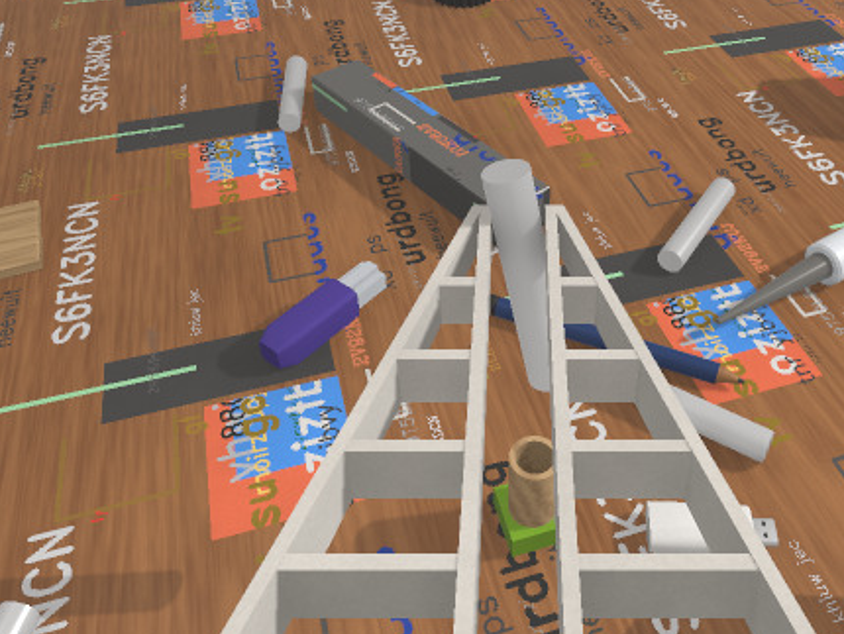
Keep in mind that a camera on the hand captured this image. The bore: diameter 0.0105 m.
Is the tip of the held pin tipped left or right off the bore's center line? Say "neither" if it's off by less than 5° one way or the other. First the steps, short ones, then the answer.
Tip at (549, 376)
50 mm back along its center line: (511, 196)
If it were straight, that would be at (559, 211)
The difference has a component of 50.1 px left
At about 4.87 px/mm, that's 50.1 / 4.87 = 10.3 mm
Its top leans asin(10.3 / 50) = 12° that way, so its tip points right
Answer: right
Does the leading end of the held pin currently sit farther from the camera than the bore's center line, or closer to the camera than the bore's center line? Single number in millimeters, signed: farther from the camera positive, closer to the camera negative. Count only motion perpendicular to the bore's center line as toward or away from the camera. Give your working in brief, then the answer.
Tip at (549, 376), bore at (534, 457)
Gap along the axis ≈ 37.9 mm
Pushed straight in, it lands at (544, 471)
Its miss has a component of 13.5 px closer to the camera
Scale that way ≈ 3.2 px/mm
Offset = 13.5 / 3.2 = 4.2 mm
Answer: -4.2
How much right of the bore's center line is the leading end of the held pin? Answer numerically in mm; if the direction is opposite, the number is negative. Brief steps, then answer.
Tip at (549, 376), bore at (534, 457)
Gap along the axis ≈ 37.9 mm
Pushed straight in, it lands at (544, 471)
Its miss has a component of 10.0 px right
Scale that way ≈ 3.76 px/mm
Offset = 10.0 / 3.76 = 2.7 mm
Answer: 2.7
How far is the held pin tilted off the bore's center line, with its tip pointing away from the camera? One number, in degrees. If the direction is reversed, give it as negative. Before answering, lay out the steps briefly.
If it were straight, the held pin would be seen about 41° from end-on
It's seen about 49° from end-on
Its top leans 49 - 41 = 8° farther from the camera, so its tip points closer to the camera
Answer: -8
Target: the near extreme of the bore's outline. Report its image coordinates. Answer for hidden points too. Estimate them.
(533, 474)
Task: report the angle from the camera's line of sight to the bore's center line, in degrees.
36°
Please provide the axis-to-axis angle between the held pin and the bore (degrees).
14°
